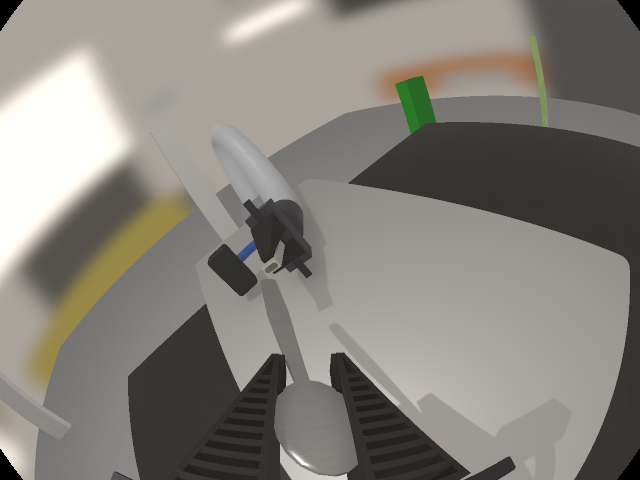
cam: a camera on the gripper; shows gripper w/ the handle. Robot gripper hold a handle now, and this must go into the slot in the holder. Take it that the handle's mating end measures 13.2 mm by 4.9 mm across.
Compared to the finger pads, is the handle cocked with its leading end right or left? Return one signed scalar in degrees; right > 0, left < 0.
-13.3
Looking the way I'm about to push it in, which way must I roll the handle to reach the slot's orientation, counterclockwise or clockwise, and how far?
Counterclockwise, 41.7°.
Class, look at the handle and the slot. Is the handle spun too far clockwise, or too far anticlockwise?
clockwise
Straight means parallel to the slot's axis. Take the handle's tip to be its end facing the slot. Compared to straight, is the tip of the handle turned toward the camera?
No
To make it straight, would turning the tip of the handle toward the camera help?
Yes
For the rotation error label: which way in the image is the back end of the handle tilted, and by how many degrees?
Right, 9.8°
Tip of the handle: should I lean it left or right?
Right.
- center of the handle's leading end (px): (267, 280)
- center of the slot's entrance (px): (271, 268)
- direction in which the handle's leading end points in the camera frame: [-0.30, -0.16, 0.94]
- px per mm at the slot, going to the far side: 1.0
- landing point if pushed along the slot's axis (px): (271, 267)
